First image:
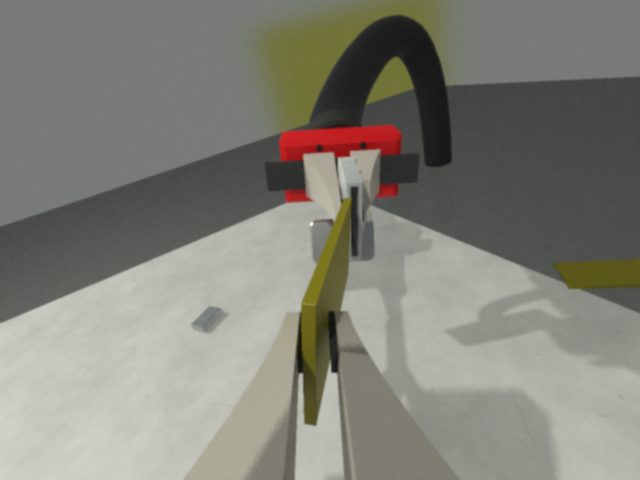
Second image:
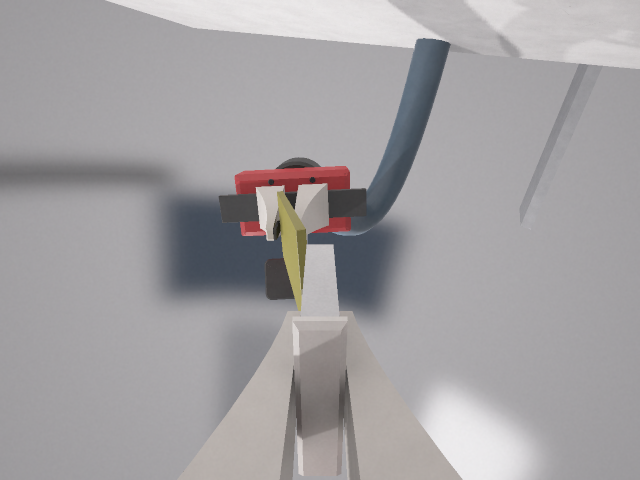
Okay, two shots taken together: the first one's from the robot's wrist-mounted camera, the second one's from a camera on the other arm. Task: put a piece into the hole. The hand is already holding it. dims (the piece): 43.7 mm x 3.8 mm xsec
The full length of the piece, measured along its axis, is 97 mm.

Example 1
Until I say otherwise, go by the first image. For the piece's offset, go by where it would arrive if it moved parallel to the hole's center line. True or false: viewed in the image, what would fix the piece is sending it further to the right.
True
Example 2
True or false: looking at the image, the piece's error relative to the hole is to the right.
False
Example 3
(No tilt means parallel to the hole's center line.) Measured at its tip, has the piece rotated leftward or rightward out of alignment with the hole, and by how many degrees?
Rightward, 9.8°
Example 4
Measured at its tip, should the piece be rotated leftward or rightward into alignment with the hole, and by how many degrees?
Leftward, 9.8°
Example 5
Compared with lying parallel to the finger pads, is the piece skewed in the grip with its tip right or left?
Right
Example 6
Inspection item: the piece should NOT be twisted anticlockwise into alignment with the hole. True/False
False
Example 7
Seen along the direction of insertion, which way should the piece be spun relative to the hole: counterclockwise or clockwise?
It should be spun counterclockwise.
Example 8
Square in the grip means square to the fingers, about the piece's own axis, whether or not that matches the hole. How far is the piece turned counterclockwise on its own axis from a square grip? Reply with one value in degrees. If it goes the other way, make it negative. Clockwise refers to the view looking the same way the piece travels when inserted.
-0.6
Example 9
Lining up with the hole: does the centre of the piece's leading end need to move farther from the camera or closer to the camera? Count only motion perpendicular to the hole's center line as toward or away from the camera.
Closer
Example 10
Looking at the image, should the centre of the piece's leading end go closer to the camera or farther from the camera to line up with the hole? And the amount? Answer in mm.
Closer, 1 mm
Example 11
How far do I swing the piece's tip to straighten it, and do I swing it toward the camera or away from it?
9.0°, toward the camera
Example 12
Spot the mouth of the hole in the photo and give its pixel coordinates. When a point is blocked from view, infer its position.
(354, 223)
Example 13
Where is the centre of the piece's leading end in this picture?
(346, 237)
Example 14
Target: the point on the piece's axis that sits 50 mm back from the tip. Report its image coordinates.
(333, 284)
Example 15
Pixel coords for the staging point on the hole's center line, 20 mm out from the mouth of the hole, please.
(359, 241)
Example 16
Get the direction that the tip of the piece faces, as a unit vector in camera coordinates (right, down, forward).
[0.18, -0.39, 0.90]
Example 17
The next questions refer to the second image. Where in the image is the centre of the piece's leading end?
(305, 283)
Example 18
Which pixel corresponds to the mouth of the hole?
(320, 305)
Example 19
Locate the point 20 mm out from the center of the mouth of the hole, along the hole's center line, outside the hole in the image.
(320, 276)
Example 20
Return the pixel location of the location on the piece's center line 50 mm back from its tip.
(290, 245)
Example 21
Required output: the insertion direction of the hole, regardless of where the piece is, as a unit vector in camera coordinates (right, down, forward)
[0.00, 0.41, -0.91]
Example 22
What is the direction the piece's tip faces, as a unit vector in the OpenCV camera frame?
[0.19, 0.28, -0.94]
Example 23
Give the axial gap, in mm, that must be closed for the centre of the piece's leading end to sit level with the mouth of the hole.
11 mm
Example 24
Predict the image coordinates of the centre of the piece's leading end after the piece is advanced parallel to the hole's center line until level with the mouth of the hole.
(303, 300)
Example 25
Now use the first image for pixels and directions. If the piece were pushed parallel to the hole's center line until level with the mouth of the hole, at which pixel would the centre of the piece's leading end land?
(344, 227)
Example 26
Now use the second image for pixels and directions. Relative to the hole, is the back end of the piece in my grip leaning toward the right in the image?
No
